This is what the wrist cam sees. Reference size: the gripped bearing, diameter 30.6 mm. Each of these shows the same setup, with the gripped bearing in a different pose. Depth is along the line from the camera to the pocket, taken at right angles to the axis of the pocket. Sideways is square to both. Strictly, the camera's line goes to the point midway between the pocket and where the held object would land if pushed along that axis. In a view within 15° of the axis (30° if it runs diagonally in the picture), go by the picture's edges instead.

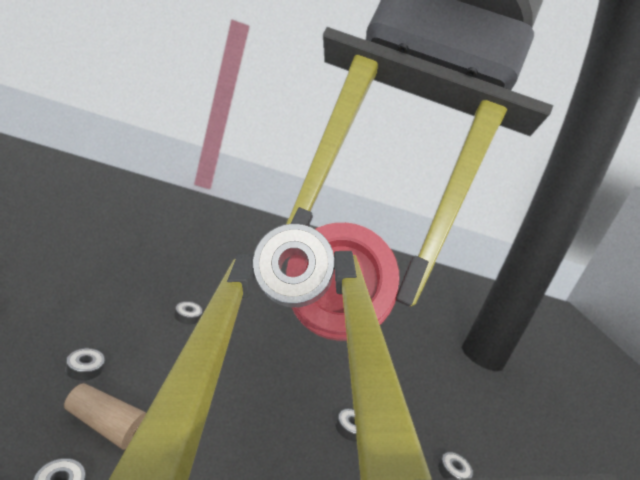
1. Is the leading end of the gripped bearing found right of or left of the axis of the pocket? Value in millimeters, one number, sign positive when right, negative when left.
-19
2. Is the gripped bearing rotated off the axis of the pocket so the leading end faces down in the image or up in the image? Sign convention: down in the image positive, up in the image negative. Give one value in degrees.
0
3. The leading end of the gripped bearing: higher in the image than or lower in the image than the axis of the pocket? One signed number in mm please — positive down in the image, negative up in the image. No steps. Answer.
0
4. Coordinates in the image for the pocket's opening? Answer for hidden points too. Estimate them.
[342, 274]
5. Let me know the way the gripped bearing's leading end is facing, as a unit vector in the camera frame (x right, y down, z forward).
[0.02, 0.30, 0.95]
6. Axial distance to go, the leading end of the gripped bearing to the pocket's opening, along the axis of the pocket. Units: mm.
Unclear when looking along the axis: about 0 to 18 mm. A side view would settle it.

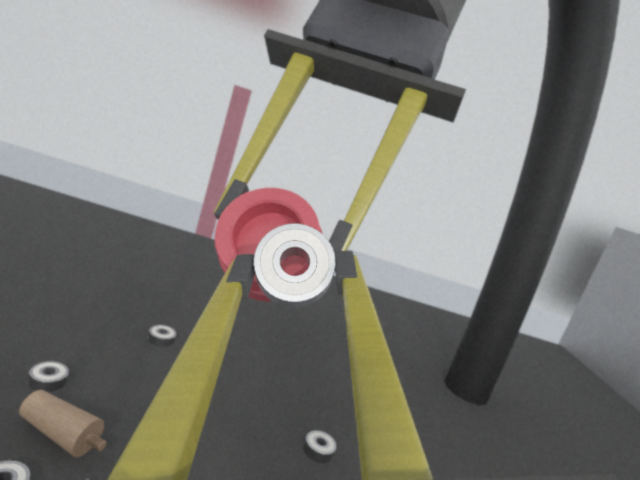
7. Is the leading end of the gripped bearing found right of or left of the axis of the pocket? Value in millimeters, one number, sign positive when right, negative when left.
7
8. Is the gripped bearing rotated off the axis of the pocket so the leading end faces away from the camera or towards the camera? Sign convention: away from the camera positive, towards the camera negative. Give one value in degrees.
7
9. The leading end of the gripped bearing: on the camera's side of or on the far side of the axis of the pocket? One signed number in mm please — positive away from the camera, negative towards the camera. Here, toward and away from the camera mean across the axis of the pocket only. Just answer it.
-26
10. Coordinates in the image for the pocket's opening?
[267, 231]
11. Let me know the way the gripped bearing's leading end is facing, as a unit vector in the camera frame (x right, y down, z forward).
[-0.08, 0.34, 0.94]
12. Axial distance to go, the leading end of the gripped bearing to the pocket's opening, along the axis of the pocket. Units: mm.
12 mm

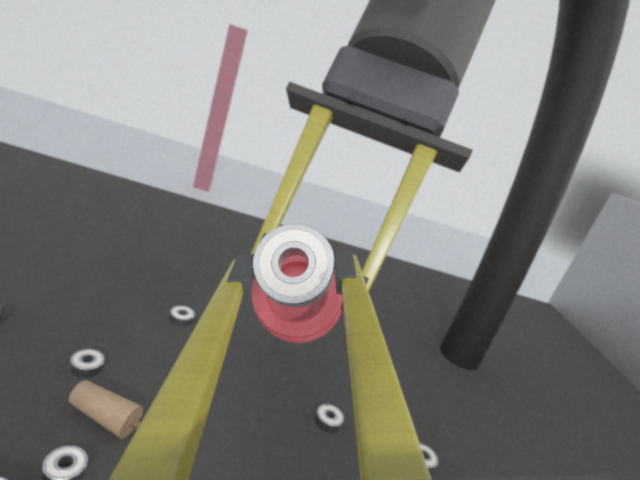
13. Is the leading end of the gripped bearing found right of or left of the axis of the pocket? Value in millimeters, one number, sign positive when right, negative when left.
4
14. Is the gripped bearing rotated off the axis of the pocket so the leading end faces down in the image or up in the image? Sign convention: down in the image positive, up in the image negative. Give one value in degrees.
0
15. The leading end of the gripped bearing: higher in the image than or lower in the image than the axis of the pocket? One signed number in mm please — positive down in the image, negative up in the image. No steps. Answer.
2
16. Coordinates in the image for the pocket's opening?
[296, 290]
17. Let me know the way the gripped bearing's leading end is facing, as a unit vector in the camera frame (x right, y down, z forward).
[0.02, 0.30, 0.95]
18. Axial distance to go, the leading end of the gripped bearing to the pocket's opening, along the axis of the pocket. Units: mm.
Unclear when looking along the axis: about 40 to 64 mm. A side view would settle it.

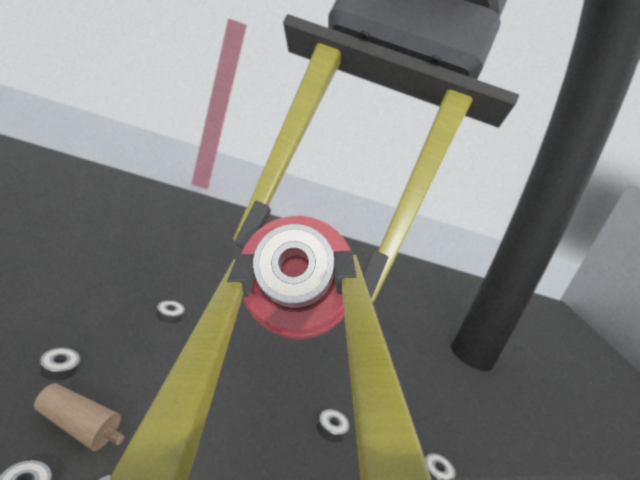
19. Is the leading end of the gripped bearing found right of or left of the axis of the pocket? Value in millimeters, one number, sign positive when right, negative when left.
0
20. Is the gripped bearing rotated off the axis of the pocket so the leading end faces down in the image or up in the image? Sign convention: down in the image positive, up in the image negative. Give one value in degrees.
0
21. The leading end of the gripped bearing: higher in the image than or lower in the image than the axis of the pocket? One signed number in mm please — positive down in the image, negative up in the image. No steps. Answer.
0
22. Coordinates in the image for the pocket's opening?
[296, 270]
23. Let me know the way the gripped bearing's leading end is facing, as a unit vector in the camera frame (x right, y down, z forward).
[0.02, 0.30, 0.95]
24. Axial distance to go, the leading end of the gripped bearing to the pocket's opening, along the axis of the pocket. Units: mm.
Unclear when looking along the axis: about 0 to 9 mm. A side view would settle it.

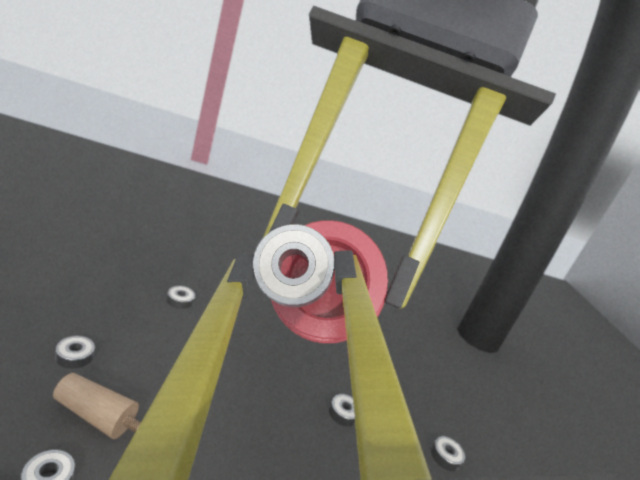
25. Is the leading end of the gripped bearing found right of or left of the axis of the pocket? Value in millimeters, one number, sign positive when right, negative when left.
-13
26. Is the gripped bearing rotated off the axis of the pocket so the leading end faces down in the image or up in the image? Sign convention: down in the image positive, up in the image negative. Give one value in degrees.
0
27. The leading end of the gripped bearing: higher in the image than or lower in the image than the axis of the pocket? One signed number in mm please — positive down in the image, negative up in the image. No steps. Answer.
-3
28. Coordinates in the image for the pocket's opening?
[327, 277]
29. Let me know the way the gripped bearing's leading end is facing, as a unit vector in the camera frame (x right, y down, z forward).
[0.02, 0.25, 0.97]
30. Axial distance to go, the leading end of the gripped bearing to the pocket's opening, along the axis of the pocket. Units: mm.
Unclear when looking along the axis: about 0 to 8 mm. A side view would settle it.

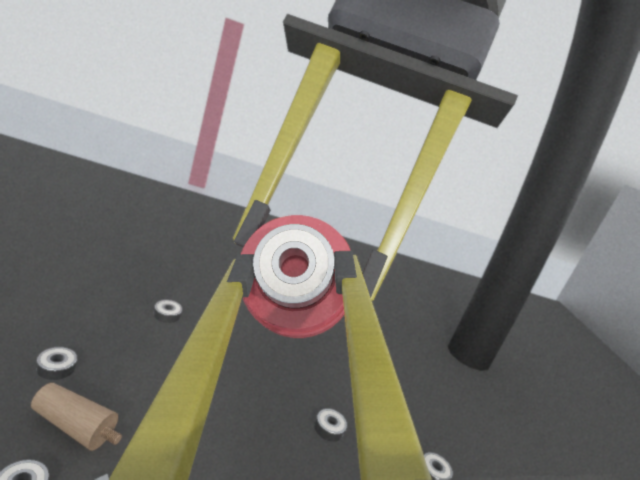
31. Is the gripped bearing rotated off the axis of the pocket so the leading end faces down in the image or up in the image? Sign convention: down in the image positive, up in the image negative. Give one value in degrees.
0
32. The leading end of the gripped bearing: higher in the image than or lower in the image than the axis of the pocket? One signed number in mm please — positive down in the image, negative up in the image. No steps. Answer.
0
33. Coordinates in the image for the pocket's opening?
[295, 269]
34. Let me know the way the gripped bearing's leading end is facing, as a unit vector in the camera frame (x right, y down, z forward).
[0.00, 0.30, 0.95]
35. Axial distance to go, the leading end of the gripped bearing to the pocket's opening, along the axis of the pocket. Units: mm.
Unclear when looking along the axis: about 0 to 9 mm. A side view would settle it.

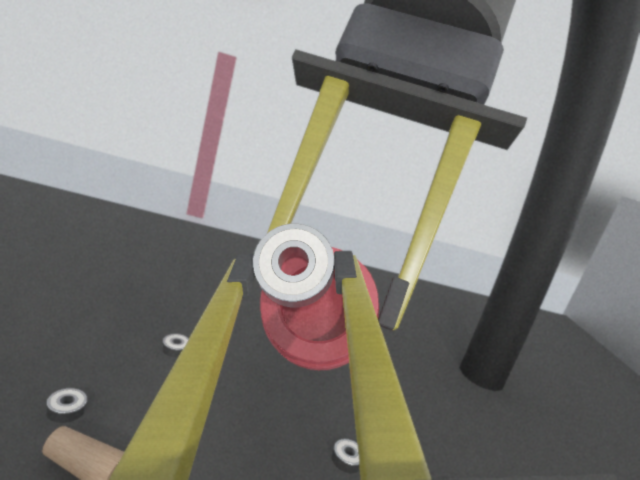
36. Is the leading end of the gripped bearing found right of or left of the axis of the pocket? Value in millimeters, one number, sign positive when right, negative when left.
-9
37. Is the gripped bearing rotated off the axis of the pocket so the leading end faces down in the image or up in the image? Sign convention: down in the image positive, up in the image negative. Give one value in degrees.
0
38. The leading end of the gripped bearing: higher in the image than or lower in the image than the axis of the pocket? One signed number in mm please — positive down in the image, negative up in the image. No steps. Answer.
-11
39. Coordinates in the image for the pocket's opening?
[319, 300]
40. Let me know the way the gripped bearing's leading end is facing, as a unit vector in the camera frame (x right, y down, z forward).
[0.03, 0.35, 0.94]
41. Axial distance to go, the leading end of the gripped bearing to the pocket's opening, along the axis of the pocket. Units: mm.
Unclear when looking along the axis: about 0 to 13 mm. A side view would settle it.

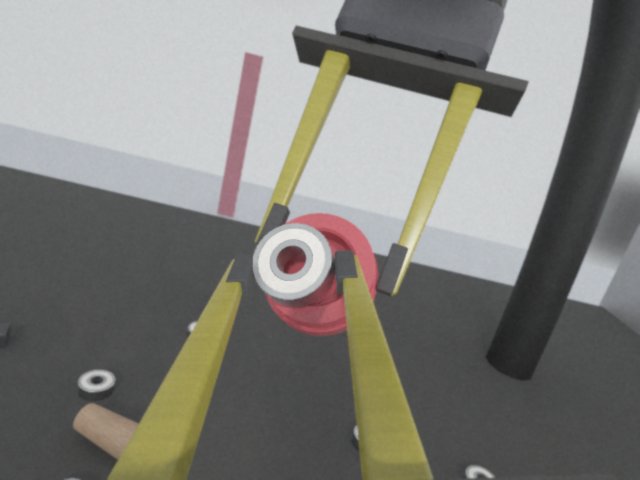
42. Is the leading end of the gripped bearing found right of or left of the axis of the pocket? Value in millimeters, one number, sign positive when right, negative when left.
-8
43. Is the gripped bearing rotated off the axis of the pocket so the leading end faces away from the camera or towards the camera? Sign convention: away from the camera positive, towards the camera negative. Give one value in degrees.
-5
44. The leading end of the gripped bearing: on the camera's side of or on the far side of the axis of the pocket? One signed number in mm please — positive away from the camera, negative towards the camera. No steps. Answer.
0
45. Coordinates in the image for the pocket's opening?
[316, 265]
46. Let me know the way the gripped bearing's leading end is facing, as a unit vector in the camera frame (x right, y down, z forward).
[0.18, 0.40, 0.90]
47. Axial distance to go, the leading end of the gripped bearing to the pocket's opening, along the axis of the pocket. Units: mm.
5 mm
